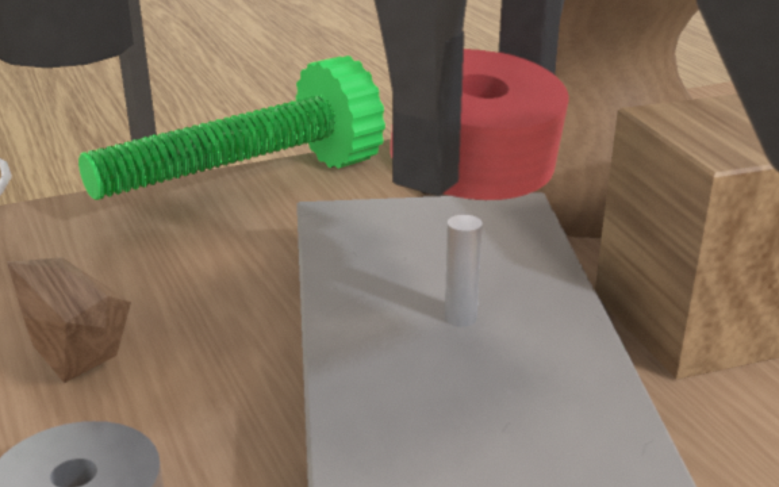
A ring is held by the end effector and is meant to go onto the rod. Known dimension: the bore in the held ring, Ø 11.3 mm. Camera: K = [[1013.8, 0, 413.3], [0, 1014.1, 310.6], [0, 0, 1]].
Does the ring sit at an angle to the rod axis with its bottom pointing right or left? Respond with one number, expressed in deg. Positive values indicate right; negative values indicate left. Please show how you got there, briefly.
Bottom at [472, 156]
10 mm back along its center line: [478, 115]
If it were straight, that would be at [474, 113]
The difference has a component of 4.0 px right
At about 4.63 px/mm, that's 4.0 / 4.63 = 0.9 mm
Its rear end leans asin(0.9 / 10) = 5° that way, so its bottom points left
Answer: -5
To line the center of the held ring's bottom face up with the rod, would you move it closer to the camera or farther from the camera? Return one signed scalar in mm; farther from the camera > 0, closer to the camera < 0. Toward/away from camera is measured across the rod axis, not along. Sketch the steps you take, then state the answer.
Bottom at [472, 156], rod at [464, 222]
Gap along the axis ≈ 19.2 mm
Pushed straight on, it lands at [468, 232]
Its miss has a component of 10.2 px closer to the camera
Scale that way ≈ 1.96 px/mm
Offset = 10.2 / 1.96 = 5.2 mm
Answer: 5.2
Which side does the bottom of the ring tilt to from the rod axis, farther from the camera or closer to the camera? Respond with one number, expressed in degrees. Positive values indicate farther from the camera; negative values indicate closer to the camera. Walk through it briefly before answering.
Bottom at [472, 156]
10 mm back along its center line: [478, 115]
If it were straight, that would be at [474, 113]
The difference has a component of 1.8 px closer to the camera
At about 1.68 px/mm, that's 1.8 / 1.68 = 1.1 mm
Its rear end leans asin(1.1 / 10) = 6° that way, so its bottom points farther from the camera
Answer: 6
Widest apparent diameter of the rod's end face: 35 px
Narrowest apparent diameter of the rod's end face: 16 px
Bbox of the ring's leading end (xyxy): [389, 116, 554, 201]
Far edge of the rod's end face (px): [465, 214]
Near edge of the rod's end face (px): [464, 230]
